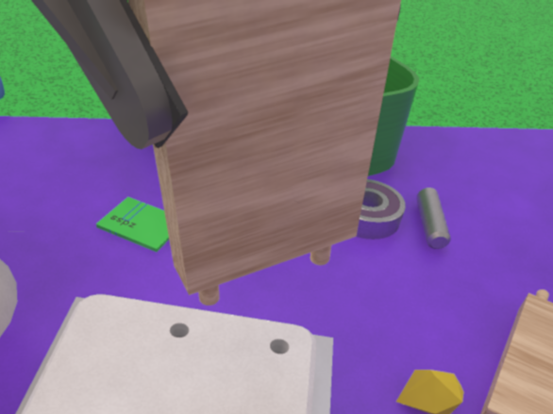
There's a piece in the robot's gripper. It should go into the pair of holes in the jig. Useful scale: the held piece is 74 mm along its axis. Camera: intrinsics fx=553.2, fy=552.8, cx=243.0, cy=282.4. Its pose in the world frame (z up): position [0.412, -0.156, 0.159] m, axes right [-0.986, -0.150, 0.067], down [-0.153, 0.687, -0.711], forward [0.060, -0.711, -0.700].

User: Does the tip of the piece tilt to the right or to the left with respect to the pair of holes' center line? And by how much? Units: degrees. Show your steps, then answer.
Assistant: Tip at (266, 279)
50 mm back along its center line: (269, 80)
If it were straight, that would be at (294, 68)
The difference has a component of 23.8 px to the left
At about 5.99 px/mm, that's 23.8 / 5.99 = 4.0 mm
Its tail end leans asin(4.0 / 50) = 5° that way, so its tip points to the right
Final answer: Right, 5°
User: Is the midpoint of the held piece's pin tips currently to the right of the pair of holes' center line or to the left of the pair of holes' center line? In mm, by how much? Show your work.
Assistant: Tip at (266, 279), pair of holes at (229, 338)
Gap along the axis ≈ 30.4 mm
Pushed straight in, it lands at (255, 359)
Its miss has a component of 28.3 px to the right
Scale that way ≈ 3.63 px/mm
Offset = 28.3 / 3.63 = 7.8 mm
Final answer: Right, 7.8 mm
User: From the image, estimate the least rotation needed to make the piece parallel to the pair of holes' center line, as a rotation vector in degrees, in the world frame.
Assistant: [6, -4, 0]
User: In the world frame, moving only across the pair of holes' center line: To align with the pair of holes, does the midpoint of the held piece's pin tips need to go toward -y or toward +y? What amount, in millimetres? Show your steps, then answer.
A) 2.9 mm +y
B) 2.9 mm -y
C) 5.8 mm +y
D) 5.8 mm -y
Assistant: Move to the right ≈ -7.8 mm, along [-1.00, -0.07, 0.00]
Move further from the camera ≈ 6.3 mm, along [0.07, -1.00, 0.00]
y: -7.8 × -0.07 + 6.3 × -1.0 = -5.8 mm
Final answer: D
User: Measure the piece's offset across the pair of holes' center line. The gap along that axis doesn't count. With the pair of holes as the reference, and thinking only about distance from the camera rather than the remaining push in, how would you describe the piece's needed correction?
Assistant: Further from the camera
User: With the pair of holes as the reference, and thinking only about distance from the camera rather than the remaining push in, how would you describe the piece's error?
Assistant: Closer to the camera than the target
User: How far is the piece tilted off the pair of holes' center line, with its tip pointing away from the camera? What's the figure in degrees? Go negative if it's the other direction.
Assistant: 5
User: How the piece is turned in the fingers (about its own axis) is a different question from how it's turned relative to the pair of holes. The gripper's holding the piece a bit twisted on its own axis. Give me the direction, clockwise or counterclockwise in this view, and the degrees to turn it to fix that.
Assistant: Counterclockwise, 15°
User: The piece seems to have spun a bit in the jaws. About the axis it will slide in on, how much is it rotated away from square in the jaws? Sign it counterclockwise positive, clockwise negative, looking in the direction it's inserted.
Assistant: -15°
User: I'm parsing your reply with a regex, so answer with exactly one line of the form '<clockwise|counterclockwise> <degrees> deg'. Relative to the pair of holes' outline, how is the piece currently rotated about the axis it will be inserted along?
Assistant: counterclockwise 33 deg
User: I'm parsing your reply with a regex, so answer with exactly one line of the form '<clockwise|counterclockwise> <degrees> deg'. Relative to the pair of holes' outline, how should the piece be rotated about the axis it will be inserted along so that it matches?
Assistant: clockwise 33 deg
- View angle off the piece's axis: 41°
